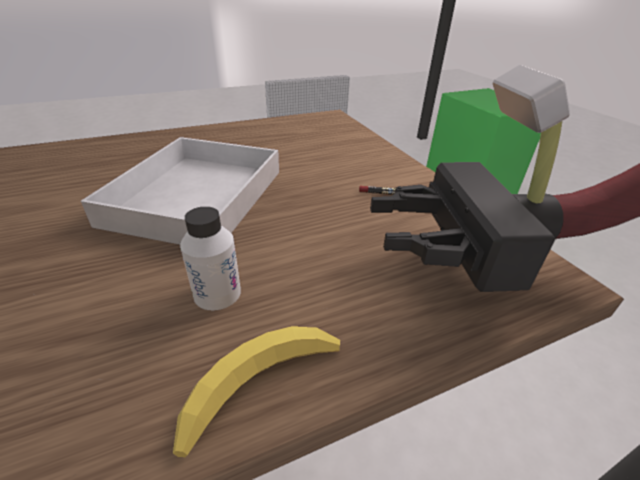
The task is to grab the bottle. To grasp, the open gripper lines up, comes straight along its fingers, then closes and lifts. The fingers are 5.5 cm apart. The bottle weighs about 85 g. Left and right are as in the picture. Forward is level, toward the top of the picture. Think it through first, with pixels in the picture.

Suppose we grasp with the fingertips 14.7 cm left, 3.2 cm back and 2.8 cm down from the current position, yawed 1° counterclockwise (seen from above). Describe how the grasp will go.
Open fingertips: [220, 245] and [212, 284]
Their height above the table: 3.9 cm
Way in: the body of the gripper hits the banana at [335, 337].
Answer: The body of the gripper hits the banana on the way in.
